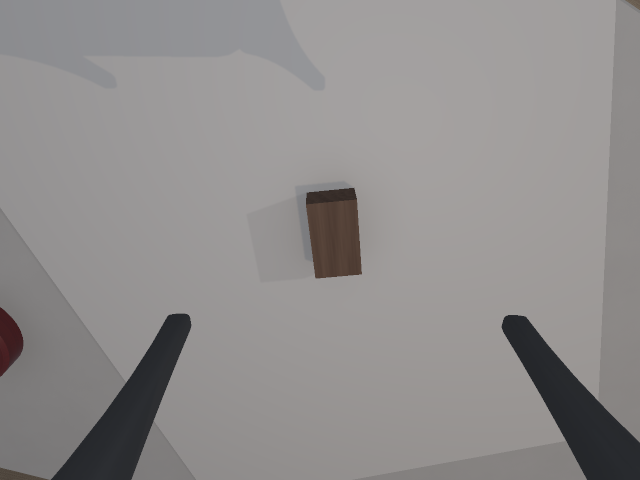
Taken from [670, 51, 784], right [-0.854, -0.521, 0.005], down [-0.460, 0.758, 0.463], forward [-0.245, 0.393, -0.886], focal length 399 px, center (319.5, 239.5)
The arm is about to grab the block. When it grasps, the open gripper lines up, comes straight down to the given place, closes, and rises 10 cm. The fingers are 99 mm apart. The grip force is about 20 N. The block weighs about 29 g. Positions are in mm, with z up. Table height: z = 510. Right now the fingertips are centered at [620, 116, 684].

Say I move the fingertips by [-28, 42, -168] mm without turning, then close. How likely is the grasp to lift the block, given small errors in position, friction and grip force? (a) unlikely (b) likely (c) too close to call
b
